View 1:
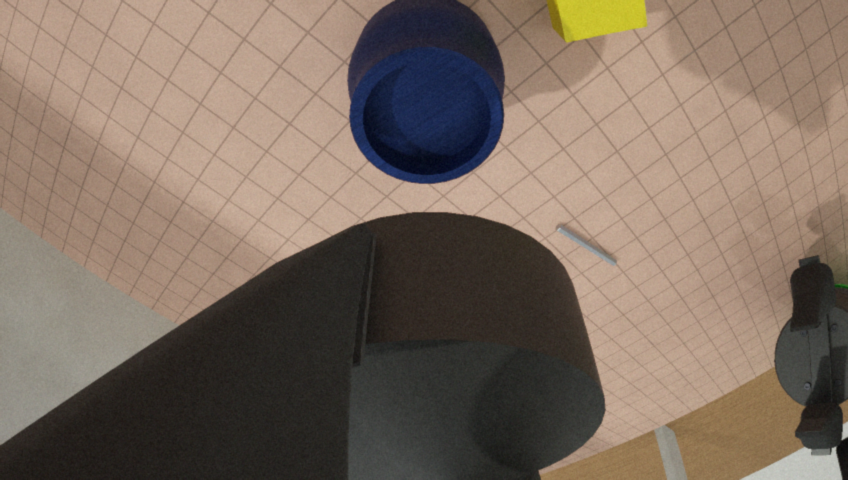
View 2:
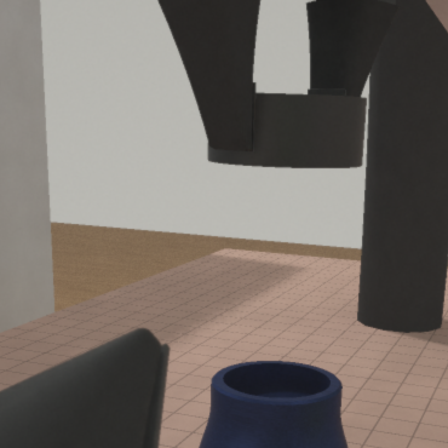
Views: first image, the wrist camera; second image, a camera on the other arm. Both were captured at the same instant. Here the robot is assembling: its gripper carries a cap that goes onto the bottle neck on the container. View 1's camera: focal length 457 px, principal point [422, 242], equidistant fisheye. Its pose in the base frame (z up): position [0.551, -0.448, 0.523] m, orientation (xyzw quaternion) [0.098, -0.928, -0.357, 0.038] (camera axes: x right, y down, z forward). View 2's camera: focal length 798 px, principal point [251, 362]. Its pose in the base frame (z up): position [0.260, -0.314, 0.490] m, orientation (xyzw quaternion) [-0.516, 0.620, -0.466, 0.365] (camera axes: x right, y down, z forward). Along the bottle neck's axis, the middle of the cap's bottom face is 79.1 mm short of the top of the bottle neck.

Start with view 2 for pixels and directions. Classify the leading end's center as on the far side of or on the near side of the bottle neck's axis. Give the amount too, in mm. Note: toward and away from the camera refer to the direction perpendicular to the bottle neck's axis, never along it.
0 mm

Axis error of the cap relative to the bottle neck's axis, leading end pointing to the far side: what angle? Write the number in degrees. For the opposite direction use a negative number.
-0.2
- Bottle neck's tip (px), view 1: [426, 122]
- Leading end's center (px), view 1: [429, 327]
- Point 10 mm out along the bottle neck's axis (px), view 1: [427, 137]
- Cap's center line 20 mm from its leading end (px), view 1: [430, 427]
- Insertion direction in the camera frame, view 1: [0.00, -0.67, 0.74]
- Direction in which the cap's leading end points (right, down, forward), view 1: [0.00, -0.67, 0.75]
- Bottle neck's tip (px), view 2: [276, 379]
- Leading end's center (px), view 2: [284, 163]
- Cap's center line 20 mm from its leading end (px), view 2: [287, 102]
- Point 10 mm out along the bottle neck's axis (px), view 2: [277, 354]
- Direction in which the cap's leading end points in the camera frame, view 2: [-0.03, 0.95, 0.30]
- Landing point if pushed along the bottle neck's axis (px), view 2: [276, 379]
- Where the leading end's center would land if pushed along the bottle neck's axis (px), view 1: [426, 122]
